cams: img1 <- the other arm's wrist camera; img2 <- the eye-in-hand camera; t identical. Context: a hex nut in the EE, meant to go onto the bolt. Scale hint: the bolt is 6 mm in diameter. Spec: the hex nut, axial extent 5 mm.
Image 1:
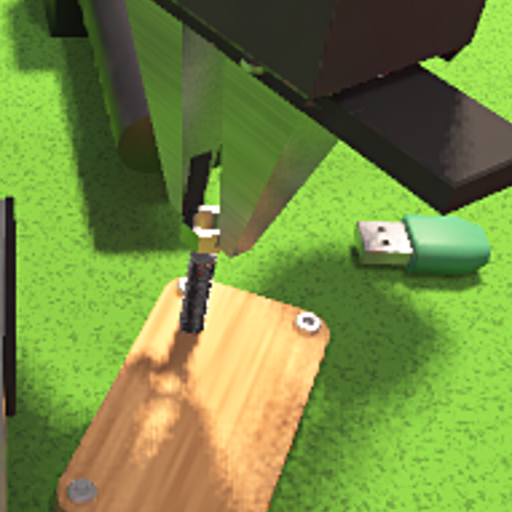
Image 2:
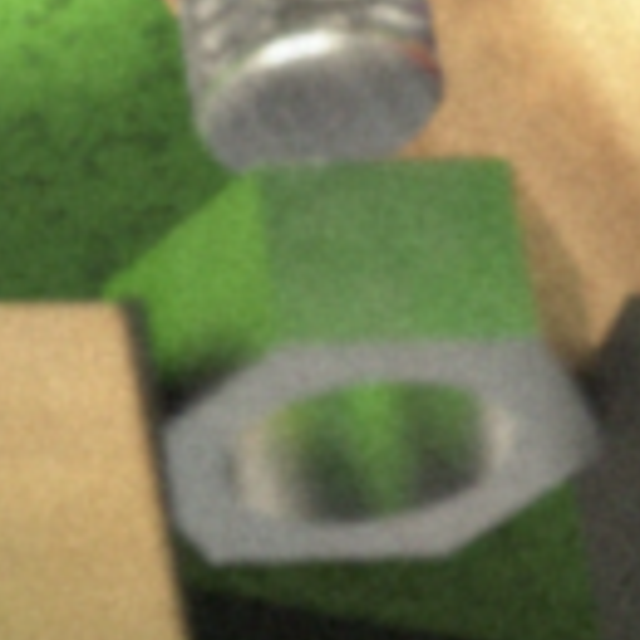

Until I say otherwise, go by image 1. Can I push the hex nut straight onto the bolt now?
Yes. It's lined up and straight, so push it straight on.
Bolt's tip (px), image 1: x=203, y=255
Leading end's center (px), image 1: x=205, y=239
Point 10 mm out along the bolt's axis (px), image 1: x=210, y=218
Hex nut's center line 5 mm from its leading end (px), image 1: x=208, y=220
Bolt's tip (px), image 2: x=321, y=115
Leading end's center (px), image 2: x=339, y=270
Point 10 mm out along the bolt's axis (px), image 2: x=380, y=467
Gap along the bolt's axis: 4.4 mm
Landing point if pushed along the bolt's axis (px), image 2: x=314, y=119
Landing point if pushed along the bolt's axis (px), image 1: x=202, y=255
